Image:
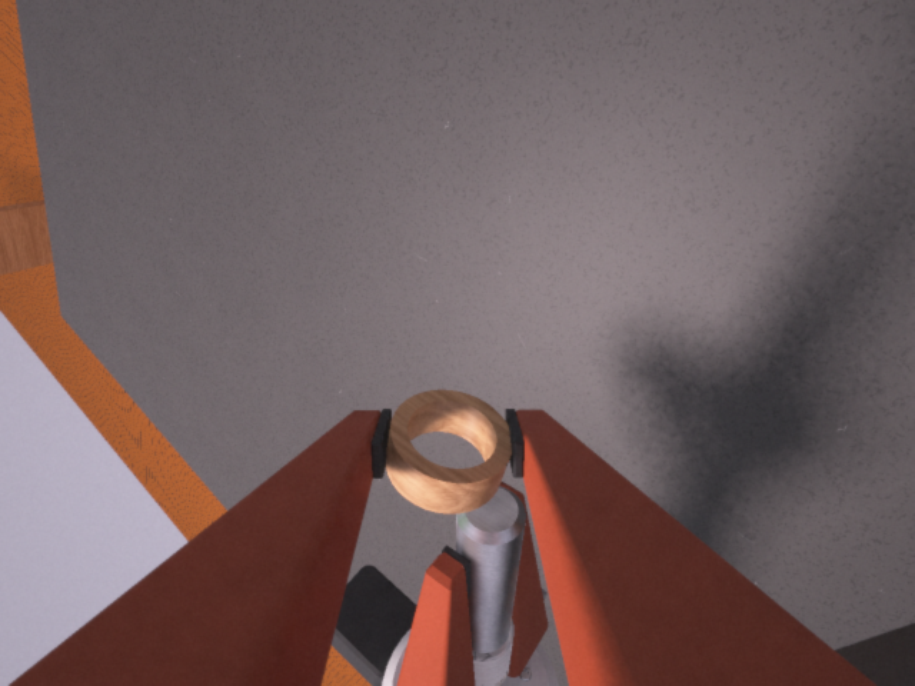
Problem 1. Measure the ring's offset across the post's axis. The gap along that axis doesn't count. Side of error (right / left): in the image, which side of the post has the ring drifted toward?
Left
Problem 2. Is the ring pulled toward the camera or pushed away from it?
pulled
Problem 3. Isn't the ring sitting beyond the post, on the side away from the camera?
No
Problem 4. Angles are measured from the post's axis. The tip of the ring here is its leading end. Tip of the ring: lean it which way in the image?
Right
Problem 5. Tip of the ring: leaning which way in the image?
Left
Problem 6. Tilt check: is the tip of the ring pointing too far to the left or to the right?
left
